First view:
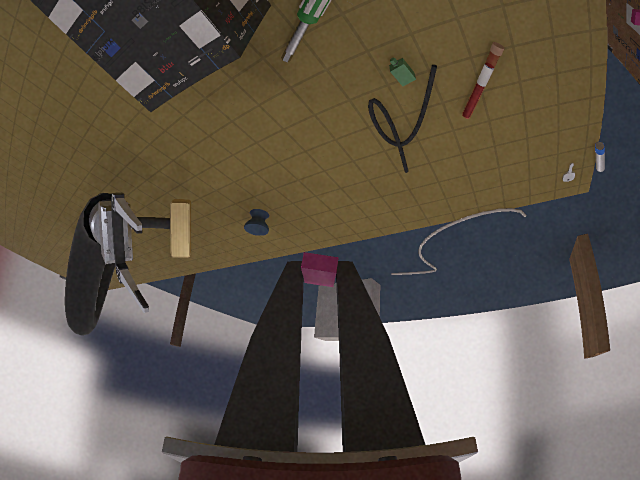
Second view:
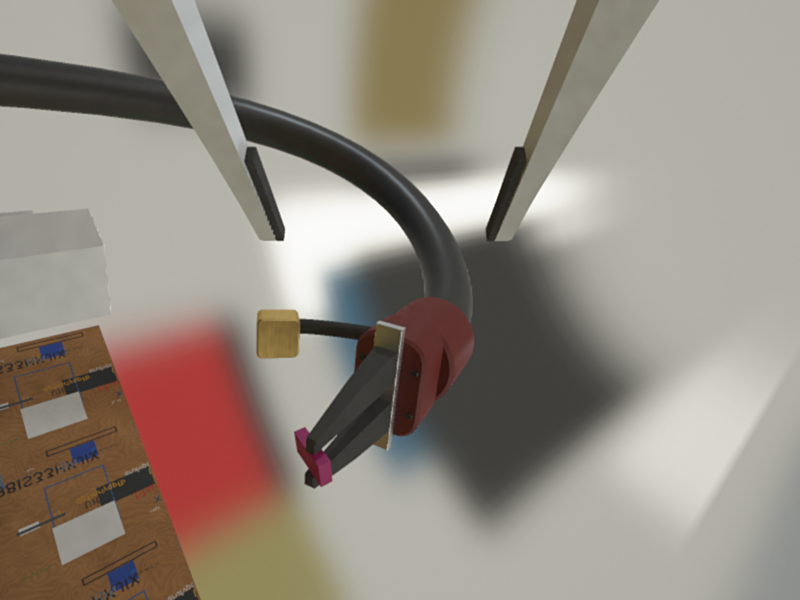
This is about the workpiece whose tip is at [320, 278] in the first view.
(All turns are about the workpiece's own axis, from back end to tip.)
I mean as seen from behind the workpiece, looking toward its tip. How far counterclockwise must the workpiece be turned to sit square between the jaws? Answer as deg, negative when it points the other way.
9.1
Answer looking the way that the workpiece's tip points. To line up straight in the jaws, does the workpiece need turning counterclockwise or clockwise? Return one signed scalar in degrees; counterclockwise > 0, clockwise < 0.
9.1
